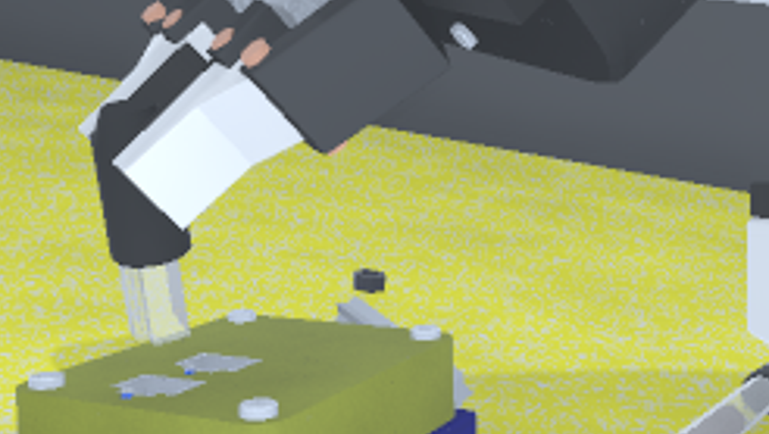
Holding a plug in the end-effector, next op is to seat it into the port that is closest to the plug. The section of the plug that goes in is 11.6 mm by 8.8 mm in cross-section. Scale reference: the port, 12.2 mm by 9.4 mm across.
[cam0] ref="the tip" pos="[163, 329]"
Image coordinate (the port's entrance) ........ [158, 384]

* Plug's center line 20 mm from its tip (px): [146, 225]
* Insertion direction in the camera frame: [0.03, 1.00, 0.08]
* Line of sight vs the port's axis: 76°
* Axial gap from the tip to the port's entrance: 1.02 cm
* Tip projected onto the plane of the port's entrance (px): [166, 385]
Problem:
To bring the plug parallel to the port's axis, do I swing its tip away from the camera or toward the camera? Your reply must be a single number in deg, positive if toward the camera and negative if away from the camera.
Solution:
+12
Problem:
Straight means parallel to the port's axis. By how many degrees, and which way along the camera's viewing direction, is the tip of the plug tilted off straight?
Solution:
12° away from the camera
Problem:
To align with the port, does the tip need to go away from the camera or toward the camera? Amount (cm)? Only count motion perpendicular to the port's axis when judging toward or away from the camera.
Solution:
Can't tell exactly from this view: probably between 0.70 cm toward and 0.30 cm away. I'd look again from closer, or from another side.
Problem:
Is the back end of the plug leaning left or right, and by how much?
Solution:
Left, 6°
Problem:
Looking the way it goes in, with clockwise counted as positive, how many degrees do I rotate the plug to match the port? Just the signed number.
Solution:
-37
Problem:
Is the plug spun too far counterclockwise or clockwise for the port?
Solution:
Clockwise
